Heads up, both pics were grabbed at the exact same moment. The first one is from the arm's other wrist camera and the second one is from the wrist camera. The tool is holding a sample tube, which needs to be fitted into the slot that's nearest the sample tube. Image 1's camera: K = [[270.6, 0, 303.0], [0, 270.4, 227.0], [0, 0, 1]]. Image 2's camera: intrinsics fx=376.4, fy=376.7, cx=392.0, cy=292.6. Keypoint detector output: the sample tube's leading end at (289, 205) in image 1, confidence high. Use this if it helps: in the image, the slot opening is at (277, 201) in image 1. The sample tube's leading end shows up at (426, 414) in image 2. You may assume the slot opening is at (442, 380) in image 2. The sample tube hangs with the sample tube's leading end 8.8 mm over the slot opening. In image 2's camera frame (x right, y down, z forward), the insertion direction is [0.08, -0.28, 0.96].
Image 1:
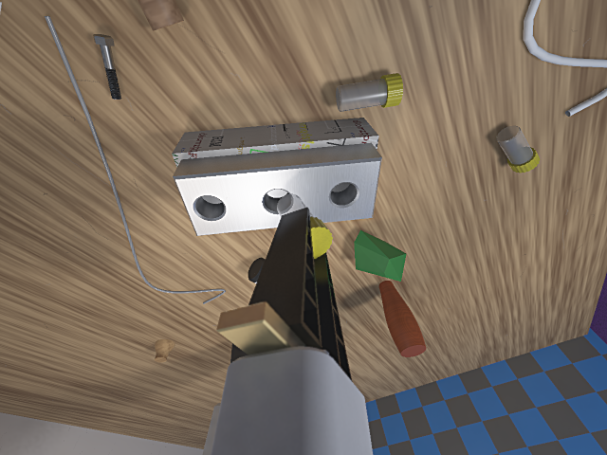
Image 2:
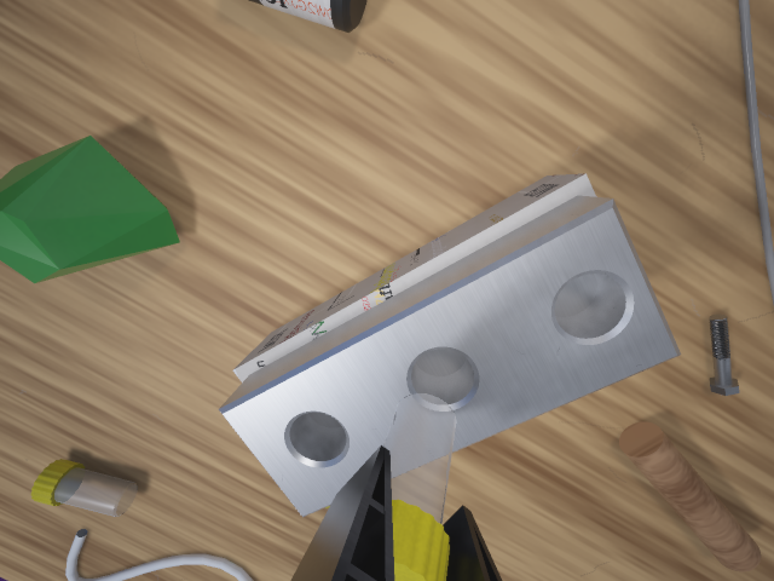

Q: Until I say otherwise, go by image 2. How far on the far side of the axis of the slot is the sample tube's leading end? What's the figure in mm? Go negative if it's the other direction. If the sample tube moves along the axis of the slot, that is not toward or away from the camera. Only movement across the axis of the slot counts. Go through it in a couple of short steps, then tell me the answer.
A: Image 2: tip at (426, 414), slot at (442, 380)
Image 1: tip at (289, 205), slot at (277, 201)
Let g be the gap along the axis, d the offset away from image 2's camera, and s the offset to the right in image 2
s ≈ -5.3 mm
In image 2 it looks 9.0 mm out along the axis: 0.49 g + 0.87 d + 0.04 s = 9.0
In image 1 it looks 2.4 mm out along the axis: 0.57 g - 0.76 d - 0.32 s = 2.4
Solving: g = 8.8 mm, d = 5.6 mm
Final answer: 5.6
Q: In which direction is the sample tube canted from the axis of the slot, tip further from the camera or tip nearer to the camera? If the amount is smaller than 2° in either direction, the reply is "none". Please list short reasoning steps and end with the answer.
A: Tip at (426, 414)
30 mm back along its center line: (401, 518)
If it were straight, that would be at (427, 502)
The difference has a component of 20.9 px further from the camera
At about 3.88 px/mm, that's 20.9 / 3.88 = 5.4 mm
Its back end leans asin(5.4 / 30) = 10° that way, so its tip points nearer to the camera
Final answer: nearer
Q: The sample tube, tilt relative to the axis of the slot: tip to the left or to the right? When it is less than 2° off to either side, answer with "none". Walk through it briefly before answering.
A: Tip at (426, 414)
30 mm back along its center line: (401, 518)
If it were straight, that would be at (427, 502)
The difference has a component of 27.9 px to the left
At about 4.84 px/mm, that's 27.9 / 4.84 = 5.8 mm
Its back end leans asin(5.8 / 30) = 11° that way, so its tip points to the right
Final answer: right
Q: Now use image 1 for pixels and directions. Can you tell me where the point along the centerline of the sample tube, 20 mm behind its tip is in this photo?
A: (299, 221)
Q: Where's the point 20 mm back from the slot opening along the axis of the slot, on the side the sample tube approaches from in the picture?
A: (279, 220)
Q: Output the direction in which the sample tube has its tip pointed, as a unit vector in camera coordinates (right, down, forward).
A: [-0.35, -0.53, 0.77]
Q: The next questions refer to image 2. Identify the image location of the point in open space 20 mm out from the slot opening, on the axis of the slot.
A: (446, 421)
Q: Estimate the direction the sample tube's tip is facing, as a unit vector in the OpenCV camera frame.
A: [0.25, -0.46, 0.85]
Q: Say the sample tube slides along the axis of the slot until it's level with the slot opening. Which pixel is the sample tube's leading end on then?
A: (425, 397)
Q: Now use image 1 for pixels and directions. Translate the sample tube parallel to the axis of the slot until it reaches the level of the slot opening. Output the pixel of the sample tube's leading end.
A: (288, 197)
